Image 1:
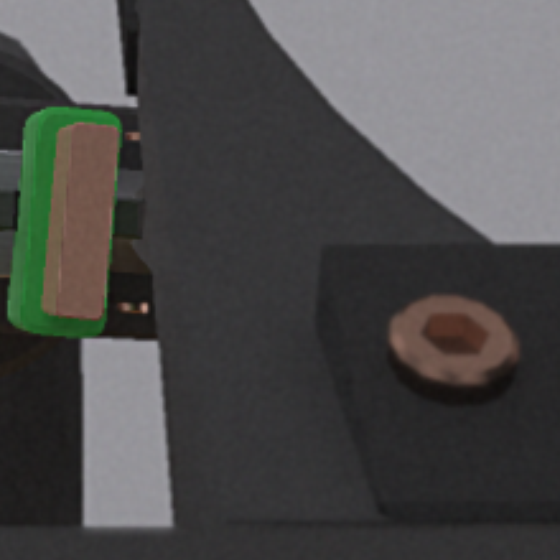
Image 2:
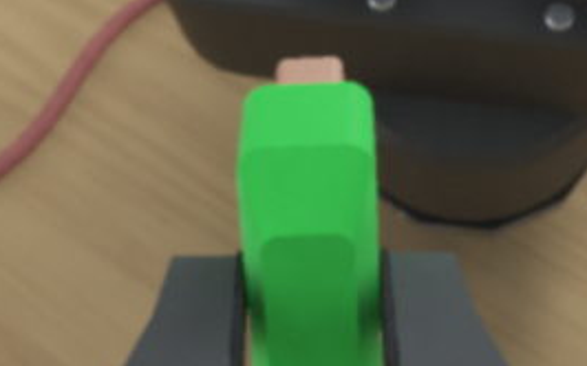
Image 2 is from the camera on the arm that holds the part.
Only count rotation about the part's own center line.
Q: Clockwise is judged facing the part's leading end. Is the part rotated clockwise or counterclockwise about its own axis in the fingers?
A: Clockwise
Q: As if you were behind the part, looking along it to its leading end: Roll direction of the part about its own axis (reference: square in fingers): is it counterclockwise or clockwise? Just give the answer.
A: Counterclockwise
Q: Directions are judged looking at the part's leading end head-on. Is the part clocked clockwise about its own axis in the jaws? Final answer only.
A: Yes
